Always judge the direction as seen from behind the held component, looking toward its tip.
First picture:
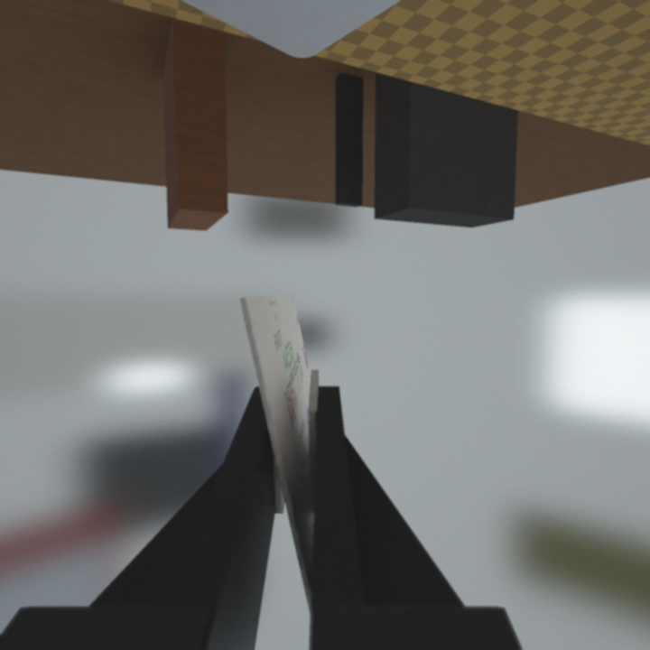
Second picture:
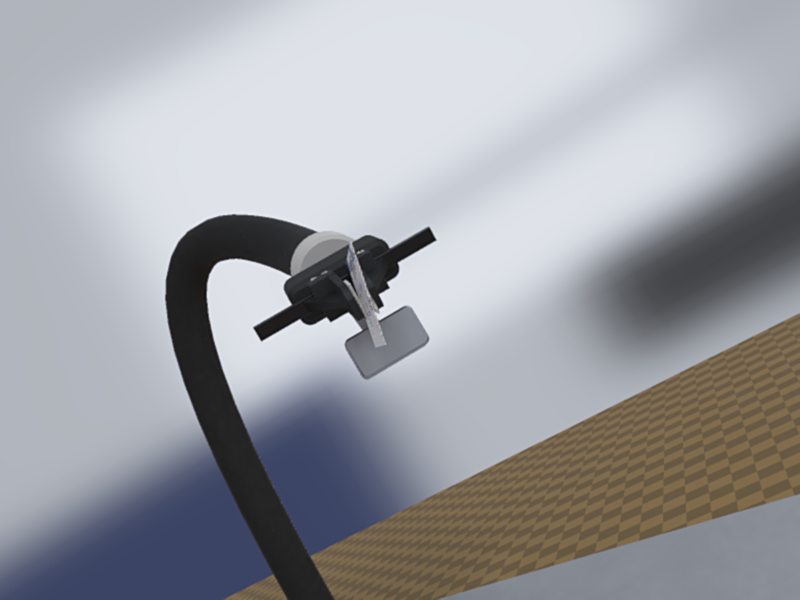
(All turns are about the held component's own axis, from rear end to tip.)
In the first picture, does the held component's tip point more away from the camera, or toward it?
Away

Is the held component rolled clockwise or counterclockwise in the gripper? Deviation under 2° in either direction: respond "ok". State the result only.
Counterclockwise
